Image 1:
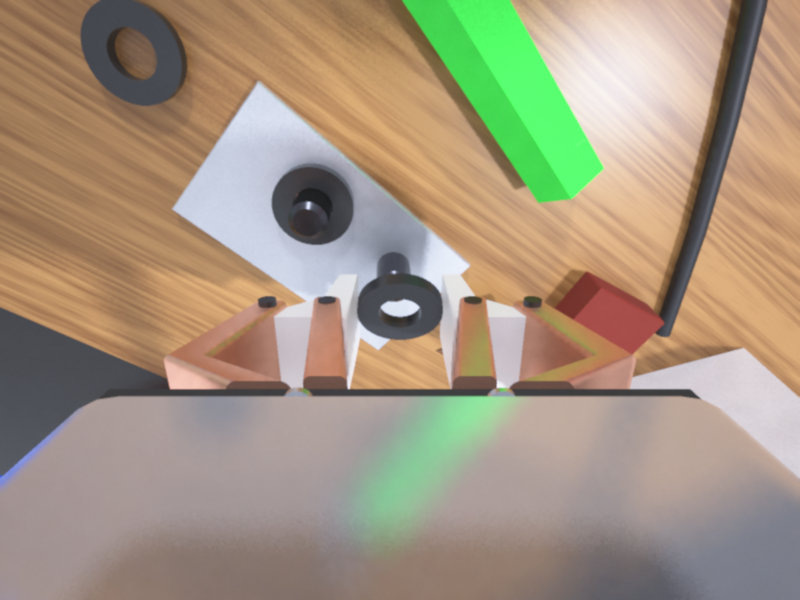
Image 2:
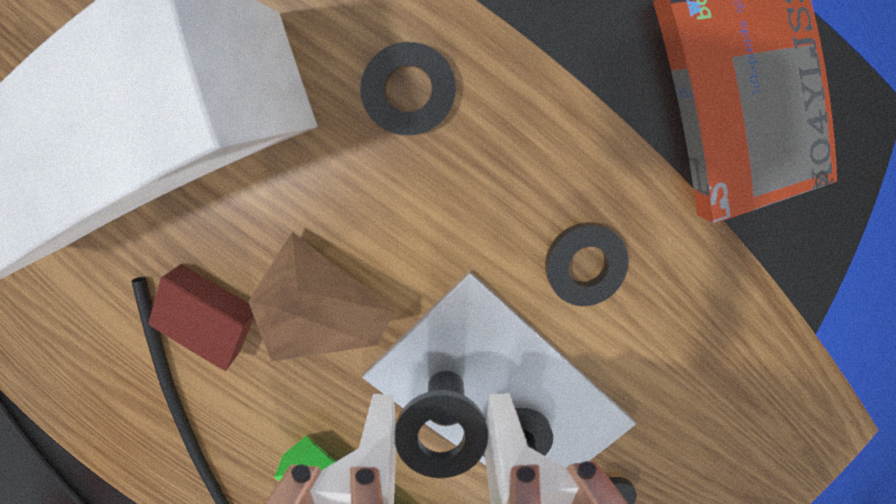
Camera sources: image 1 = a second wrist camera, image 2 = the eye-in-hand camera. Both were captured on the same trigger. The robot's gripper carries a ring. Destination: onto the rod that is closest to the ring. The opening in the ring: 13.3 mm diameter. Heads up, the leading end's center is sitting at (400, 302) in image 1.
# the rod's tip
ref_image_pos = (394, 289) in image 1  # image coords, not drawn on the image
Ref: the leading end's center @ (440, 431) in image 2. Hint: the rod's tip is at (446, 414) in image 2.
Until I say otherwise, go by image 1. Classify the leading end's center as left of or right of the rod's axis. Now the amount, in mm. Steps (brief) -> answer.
Leading end at (400, 302), rod at (394, 289)
Gap along the axis ≈ 8.5 mm
Pushed straight on, it lands at (399, 289)
Its miss has a component of 4.9 px right
Scale that way ≈ 2.99 px/mm
Offset = 4.9 / 2.99 = 1.6 mm
=> 1.6 mm right
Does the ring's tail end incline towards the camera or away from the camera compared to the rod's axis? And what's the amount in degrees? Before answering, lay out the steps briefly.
If it were straight, the ring would be seen about 32° from end-on
It's seen about 48° from end-on
Its tail end leans 48 - 32 = 16° away from the camera, so its leading end points towards the camera
=> 16° away
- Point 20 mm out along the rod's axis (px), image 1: (395, 323)
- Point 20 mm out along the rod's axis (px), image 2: (446, 458)
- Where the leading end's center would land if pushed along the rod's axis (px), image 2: (440, 414)
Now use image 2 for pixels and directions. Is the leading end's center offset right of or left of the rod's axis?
Left
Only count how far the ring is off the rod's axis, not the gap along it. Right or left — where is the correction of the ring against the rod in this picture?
Right
